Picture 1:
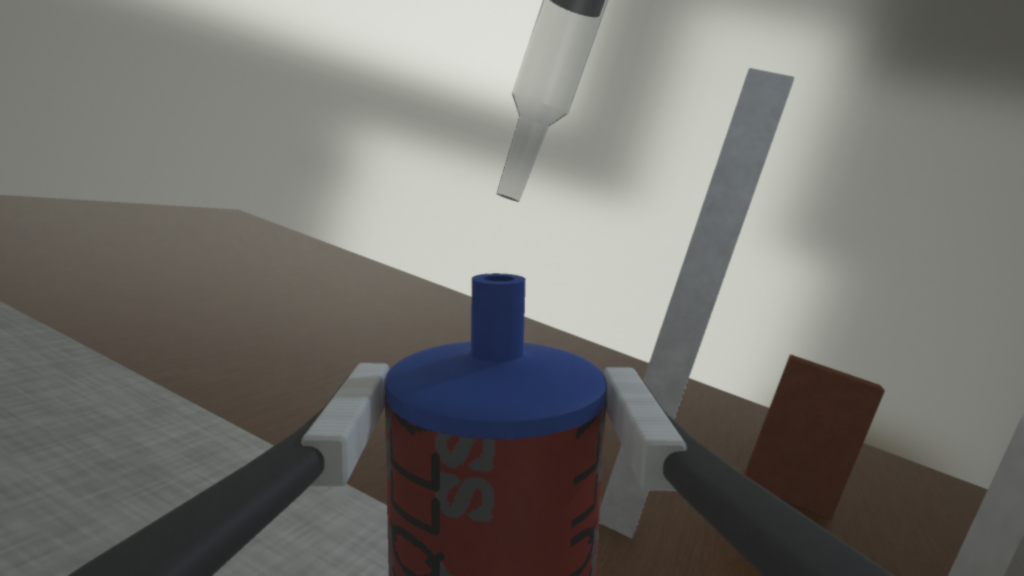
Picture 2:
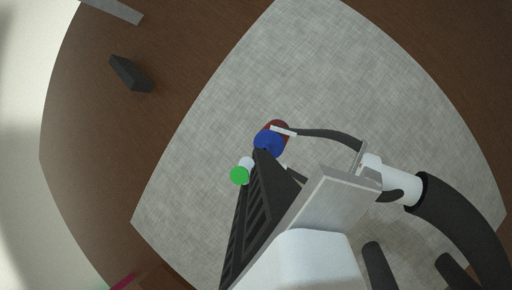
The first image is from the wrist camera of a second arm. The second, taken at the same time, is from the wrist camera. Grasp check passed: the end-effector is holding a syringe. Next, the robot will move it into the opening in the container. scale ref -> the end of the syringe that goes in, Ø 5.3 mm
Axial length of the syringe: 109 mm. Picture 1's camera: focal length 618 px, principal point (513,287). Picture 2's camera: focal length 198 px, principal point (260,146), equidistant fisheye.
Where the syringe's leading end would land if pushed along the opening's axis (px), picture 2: (268,150)
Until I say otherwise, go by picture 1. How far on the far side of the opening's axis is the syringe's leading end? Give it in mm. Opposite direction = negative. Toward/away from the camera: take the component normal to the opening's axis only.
-4
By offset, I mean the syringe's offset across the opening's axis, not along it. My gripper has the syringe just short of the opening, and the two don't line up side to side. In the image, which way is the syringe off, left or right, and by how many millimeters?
Right, 1 mm
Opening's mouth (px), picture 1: (498,278)
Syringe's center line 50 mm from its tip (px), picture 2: (256,161)
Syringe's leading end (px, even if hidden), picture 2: (264,155)
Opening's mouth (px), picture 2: (264,150)
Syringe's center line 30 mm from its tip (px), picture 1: (568,21)
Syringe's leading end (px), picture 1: (507,197)
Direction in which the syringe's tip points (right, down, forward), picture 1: [-0.33, 0.92, 0.23]
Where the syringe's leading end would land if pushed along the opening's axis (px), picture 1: (505,282)
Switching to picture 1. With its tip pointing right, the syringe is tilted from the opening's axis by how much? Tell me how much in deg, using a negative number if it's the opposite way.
-18
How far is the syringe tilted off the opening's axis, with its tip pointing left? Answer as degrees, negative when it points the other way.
18
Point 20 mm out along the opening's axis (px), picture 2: (260,156)
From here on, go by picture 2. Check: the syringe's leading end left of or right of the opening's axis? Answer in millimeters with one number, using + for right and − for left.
4
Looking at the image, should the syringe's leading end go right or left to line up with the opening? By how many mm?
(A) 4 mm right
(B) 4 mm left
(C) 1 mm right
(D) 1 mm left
B
